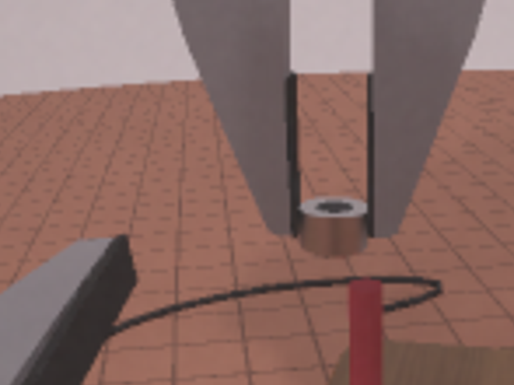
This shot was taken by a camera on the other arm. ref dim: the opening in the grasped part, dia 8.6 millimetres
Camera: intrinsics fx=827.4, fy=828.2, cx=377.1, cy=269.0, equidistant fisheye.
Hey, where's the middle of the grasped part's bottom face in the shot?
(333, 245)
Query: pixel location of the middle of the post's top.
(365, 285)
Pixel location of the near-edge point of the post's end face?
(366, 292)
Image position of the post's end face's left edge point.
(348, 285)
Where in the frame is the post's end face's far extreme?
(365, 278)
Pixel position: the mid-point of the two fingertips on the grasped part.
(334, 232)
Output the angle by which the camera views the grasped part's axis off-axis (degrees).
70°
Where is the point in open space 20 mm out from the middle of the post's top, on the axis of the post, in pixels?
(365, 202)
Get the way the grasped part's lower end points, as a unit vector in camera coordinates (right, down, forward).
[-0.03, 0.93, 0.37]
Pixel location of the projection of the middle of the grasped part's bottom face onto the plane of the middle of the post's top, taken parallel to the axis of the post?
(334, 285)
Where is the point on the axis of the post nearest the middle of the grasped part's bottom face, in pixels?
(365, 245)
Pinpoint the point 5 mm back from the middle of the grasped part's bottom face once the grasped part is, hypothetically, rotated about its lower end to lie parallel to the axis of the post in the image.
(333, 224)
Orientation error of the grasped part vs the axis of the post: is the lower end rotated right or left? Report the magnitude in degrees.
Left, 2°
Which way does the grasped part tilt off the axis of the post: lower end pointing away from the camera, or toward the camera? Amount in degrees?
0°
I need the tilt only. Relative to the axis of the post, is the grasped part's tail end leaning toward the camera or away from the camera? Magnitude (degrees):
0°
